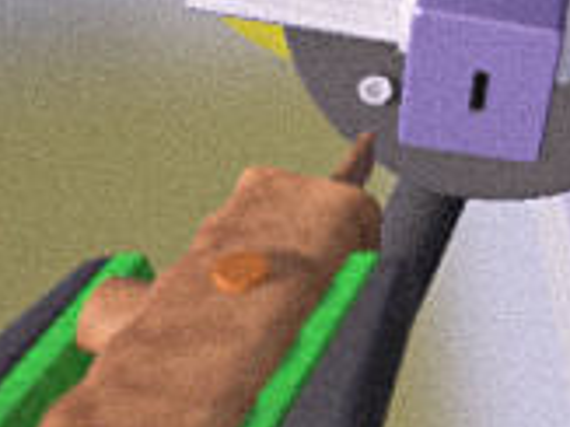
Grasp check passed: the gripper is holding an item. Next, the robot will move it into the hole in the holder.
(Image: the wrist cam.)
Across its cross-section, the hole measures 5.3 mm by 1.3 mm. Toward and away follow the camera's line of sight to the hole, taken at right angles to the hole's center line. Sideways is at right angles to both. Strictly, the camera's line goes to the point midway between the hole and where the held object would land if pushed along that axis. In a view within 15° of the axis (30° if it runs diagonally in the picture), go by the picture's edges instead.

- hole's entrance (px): (479, 92)
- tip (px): (368, 152)
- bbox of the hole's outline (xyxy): [469, 71, 488, 112]
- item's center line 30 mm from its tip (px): (187, 413)
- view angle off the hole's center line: 41°
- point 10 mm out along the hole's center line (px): (464, 163)
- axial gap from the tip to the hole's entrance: 9.6 mm
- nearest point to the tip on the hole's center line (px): (464, 160)
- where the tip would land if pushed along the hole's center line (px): (389, 83)

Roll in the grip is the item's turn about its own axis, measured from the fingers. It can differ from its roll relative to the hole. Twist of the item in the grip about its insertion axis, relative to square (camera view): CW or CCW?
CW

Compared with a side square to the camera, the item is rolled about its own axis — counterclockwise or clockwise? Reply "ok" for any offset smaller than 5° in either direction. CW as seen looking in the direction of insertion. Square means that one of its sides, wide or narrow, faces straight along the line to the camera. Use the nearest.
counterclockwise

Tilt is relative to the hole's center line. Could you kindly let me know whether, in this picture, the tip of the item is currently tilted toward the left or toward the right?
The tip is tilted toward the right.

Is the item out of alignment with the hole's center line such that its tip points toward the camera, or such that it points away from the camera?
away

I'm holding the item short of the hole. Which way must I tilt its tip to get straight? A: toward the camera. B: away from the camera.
A
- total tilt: 12°
